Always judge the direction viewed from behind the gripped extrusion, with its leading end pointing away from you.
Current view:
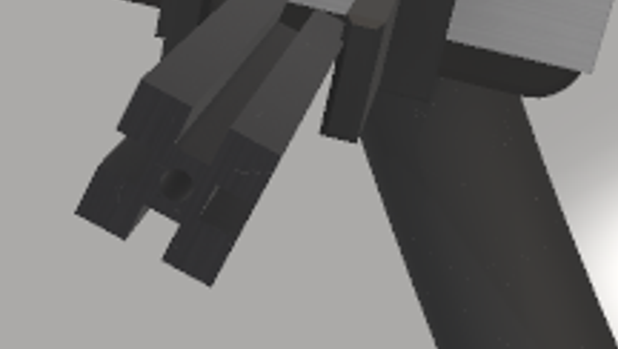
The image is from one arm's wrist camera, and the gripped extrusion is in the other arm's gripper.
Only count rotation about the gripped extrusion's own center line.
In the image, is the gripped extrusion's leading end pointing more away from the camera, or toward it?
toward

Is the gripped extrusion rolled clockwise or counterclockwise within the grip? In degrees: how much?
counterclockwise, 15.3°
